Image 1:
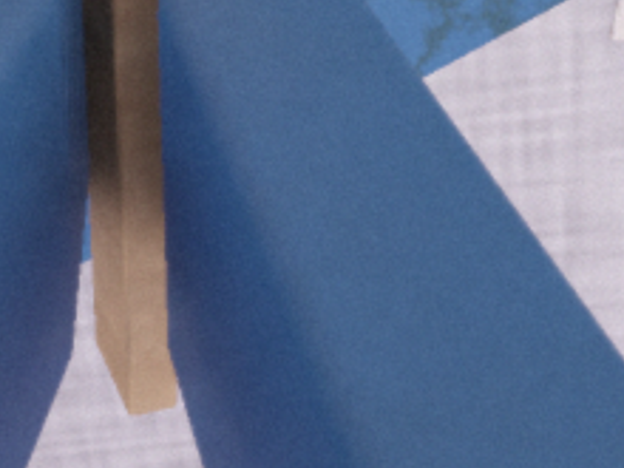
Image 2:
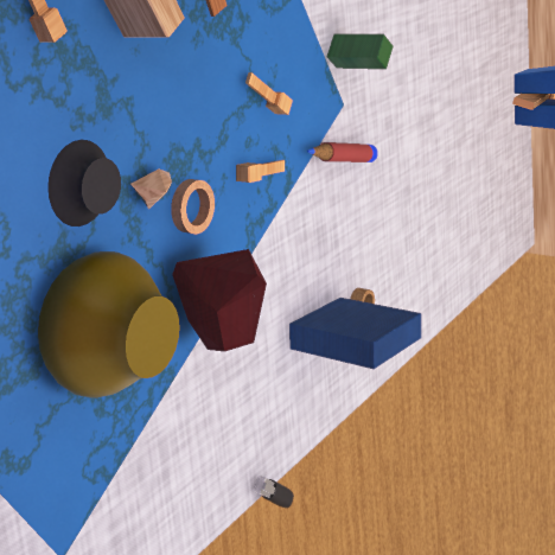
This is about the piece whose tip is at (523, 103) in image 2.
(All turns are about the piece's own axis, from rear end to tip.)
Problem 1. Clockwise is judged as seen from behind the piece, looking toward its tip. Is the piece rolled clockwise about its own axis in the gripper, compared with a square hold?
No

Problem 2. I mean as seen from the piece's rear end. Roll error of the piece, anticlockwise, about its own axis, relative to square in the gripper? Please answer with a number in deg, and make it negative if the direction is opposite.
18.1

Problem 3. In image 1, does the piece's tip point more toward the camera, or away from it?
Away

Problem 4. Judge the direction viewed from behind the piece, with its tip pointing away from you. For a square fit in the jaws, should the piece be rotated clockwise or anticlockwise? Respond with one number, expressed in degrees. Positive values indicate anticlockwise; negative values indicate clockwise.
-18.1

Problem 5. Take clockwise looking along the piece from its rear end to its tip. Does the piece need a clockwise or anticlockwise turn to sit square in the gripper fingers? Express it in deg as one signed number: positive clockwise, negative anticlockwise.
18.1
